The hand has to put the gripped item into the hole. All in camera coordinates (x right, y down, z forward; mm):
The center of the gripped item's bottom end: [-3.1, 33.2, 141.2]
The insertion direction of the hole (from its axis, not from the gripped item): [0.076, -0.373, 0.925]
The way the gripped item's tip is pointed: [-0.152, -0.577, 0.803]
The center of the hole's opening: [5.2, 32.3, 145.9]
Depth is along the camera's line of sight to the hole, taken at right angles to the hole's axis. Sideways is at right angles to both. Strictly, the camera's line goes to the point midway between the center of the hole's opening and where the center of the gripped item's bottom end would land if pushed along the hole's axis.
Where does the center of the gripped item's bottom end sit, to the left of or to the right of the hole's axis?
Left
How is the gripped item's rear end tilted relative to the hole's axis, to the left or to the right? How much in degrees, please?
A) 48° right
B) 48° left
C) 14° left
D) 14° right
D
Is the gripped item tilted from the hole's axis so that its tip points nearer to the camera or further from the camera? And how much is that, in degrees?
13° nearer
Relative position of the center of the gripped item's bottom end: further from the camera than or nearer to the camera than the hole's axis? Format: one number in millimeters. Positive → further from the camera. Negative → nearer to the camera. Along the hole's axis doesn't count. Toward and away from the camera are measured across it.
-0.1
